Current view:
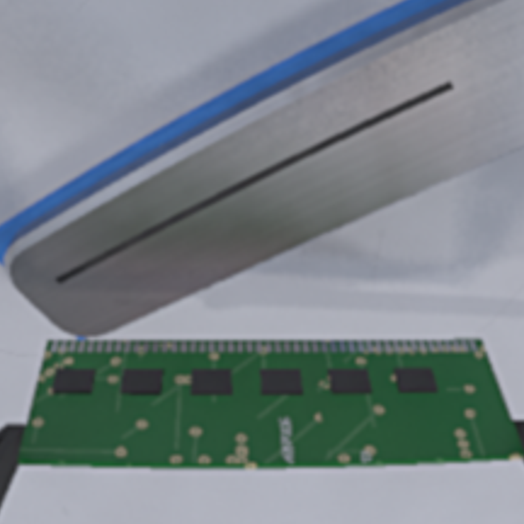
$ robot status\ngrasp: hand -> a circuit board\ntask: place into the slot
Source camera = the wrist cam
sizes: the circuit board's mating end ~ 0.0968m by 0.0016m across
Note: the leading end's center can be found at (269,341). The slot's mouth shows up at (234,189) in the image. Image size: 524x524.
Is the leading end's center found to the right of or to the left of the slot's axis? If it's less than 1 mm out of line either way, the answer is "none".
Right
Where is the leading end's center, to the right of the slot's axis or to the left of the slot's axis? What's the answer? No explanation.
Right
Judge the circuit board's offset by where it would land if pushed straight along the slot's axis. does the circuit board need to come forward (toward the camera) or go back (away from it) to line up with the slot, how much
forward, 29 mm
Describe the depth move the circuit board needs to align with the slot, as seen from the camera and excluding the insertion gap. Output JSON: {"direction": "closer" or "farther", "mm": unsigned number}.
{"direction": "closer", "mm": 29}
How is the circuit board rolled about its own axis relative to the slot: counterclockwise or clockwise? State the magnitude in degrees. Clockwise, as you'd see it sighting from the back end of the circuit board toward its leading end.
Clockwise, 32°
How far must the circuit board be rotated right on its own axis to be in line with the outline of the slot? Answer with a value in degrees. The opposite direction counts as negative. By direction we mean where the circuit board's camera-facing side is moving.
-32
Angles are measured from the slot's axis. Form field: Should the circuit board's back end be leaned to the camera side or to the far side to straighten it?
The back end should be leaned 3° to the far side.
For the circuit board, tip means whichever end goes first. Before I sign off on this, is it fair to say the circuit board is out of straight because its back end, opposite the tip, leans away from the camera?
No
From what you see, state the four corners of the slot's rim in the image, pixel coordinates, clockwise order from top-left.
(60,275), (440,85), (444,93), (66,280)
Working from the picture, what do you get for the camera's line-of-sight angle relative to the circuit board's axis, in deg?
43°
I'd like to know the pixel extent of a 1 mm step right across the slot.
4.9
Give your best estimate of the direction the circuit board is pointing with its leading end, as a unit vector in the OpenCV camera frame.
[0.00, -0.66, 0.75]
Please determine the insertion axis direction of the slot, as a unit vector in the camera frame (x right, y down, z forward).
[0.03, -0.70, 0.72]
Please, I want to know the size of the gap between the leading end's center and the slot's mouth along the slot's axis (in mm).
15 mm
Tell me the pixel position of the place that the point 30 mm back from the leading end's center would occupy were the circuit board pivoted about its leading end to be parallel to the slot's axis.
(272,456)
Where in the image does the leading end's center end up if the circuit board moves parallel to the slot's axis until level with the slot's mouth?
(267,295)
